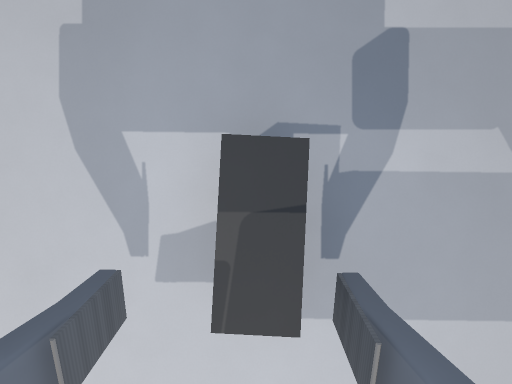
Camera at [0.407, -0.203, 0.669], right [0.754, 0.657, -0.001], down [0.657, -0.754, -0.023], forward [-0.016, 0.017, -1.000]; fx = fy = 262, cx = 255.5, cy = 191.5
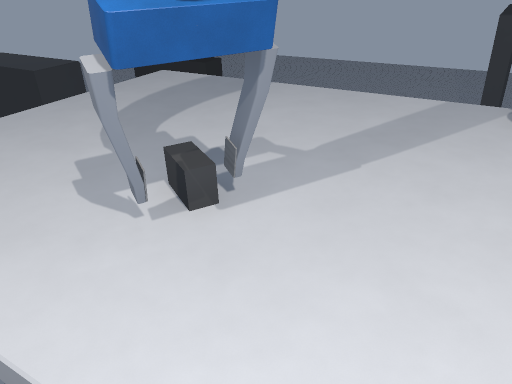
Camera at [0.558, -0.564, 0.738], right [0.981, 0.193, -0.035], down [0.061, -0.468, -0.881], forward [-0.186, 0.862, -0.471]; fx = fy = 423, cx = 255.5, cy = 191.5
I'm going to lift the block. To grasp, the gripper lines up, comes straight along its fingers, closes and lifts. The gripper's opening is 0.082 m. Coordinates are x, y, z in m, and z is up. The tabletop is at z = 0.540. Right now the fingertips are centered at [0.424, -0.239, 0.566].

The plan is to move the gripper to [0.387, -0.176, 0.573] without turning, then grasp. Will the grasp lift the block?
No
